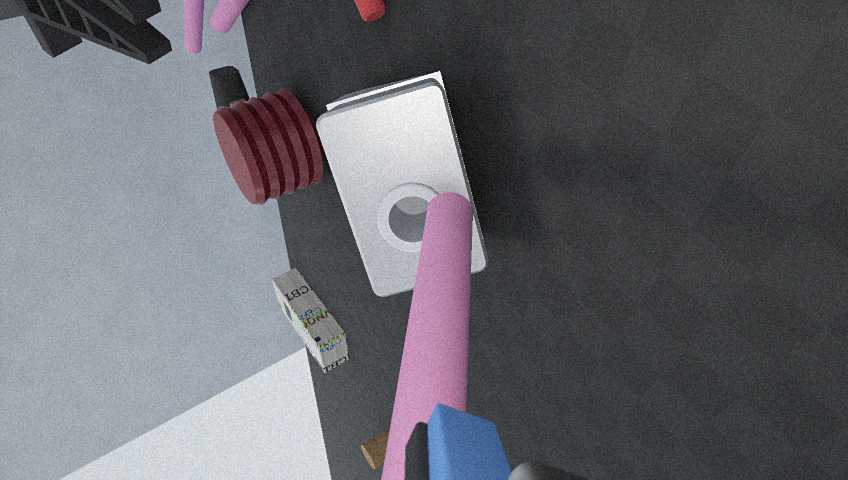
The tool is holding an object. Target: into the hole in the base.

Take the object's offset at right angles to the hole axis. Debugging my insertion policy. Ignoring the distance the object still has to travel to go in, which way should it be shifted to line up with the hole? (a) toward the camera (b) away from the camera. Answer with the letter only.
b
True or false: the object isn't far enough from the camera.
True
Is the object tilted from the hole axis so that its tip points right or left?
Right
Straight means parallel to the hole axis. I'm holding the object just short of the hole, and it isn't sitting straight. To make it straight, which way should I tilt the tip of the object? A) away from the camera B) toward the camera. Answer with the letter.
A
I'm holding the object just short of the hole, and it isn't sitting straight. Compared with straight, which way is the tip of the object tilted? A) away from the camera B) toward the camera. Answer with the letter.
B
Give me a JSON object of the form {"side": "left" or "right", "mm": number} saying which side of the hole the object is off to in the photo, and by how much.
{"side": "right", "mm": 10.5}
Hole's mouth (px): (412, 219)
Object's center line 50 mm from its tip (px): (436, 347)
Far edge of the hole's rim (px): (414, 242)
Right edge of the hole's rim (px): (436, 217)
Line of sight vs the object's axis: 32 deg
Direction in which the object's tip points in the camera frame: [0.10, -0.58, 0.81]
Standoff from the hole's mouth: 2.6 mm
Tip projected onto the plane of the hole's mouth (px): (449, 206)
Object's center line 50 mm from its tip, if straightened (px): (467, 287)
